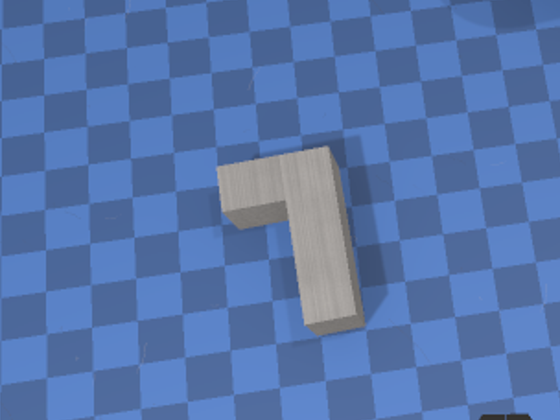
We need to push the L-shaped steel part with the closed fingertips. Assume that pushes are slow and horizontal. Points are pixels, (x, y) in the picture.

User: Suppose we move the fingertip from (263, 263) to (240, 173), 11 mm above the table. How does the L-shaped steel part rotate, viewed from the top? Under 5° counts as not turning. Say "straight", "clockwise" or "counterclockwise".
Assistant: clockwise
